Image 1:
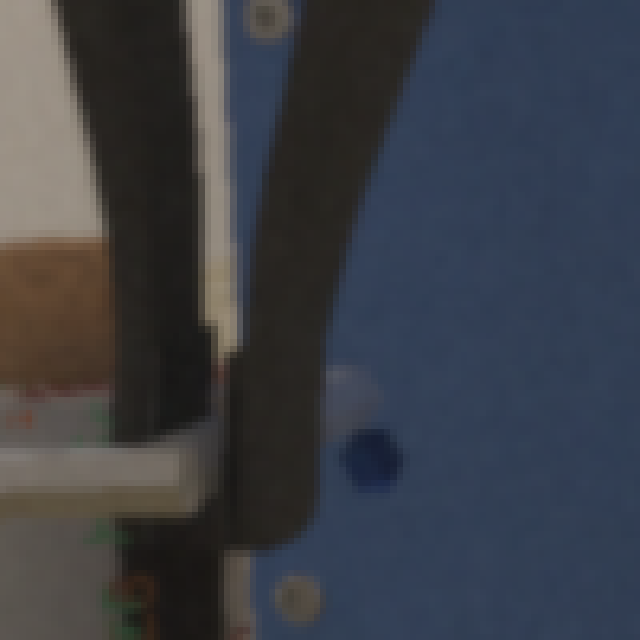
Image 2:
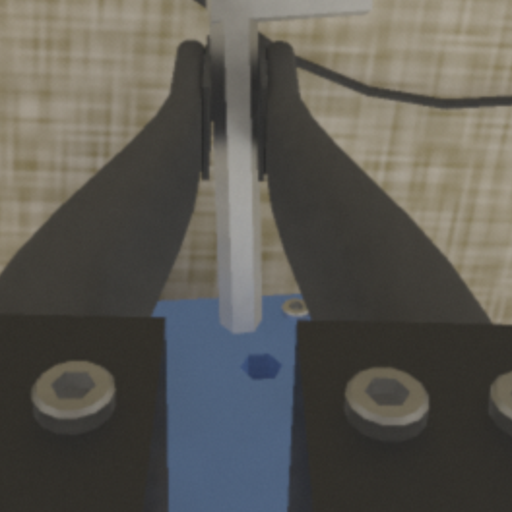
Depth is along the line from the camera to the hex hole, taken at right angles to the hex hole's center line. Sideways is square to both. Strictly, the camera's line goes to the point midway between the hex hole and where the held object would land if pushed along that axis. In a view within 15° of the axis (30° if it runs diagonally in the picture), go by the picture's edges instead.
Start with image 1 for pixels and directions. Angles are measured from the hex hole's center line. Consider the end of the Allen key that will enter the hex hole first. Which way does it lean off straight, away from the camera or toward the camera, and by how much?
Away from the camera, 2°

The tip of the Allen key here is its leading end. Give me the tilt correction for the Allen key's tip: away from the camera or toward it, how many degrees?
Toward the camera, 2°

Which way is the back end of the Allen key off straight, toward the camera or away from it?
Toward the camera, by 2°.

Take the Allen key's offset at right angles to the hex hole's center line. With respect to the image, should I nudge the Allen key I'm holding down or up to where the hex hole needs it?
down

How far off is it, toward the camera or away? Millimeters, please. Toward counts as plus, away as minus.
+7.1 mm
